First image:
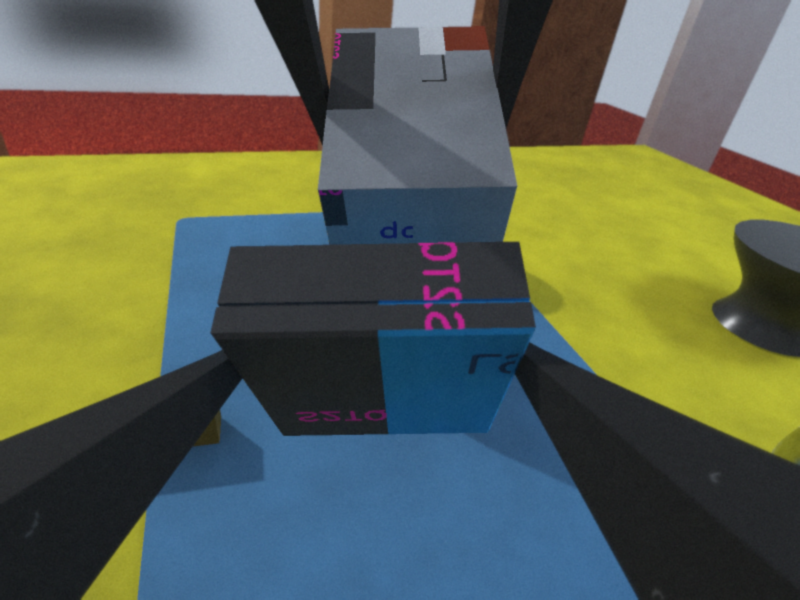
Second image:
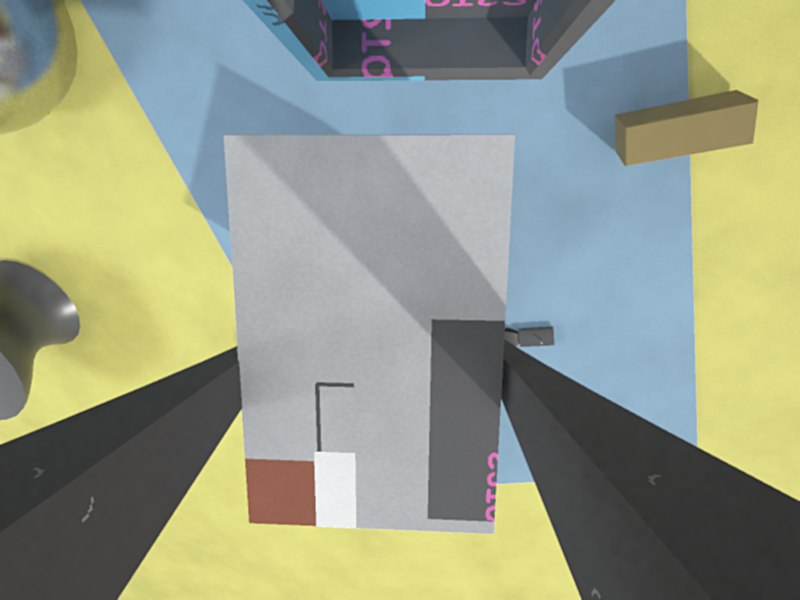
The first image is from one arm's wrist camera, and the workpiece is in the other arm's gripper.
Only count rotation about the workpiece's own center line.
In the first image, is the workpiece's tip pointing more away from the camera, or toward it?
toward

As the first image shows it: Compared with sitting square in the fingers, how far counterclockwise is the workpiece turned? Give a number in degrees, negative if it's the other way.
-3

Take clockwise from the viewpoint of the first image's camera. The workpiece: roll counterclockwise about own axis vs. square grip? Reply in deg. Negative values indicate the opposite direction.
-3

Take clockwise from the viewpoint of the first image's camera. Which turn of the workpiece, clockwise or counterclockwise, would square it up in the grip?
counterclockwise
